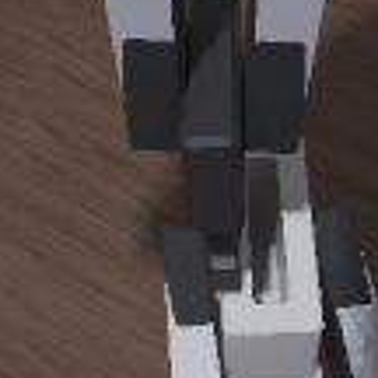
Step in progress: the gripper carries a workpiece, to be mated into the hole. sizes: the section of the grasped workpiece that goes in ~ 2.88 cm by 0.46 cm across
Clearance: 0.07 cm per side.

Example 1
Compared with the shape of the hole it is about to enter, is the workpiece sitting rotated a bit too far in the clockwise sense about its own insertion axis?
Yes

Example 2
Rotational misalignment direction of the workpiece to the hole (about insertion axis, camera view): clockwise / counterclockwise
clockwise

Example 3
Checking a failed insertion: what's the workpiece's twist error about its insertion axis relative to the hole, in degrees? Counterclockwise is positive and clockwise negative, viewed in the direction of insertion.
-3°

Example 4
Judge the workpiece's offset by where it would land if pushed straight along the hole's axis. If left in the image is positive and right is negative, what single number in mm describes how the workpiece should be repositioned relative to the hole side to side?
-6.3 mm

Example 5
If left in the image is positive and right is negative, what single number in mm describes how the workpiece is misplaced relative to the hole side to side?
+6.3 mm

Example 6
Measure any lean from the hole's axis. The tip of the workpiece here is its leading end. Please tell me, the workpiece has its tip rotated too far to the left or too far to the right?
Too far to the right.

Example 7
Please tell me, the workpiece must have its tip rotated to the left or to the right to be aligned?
To the left.

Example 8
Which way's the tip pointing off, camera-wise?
Toward the camera.
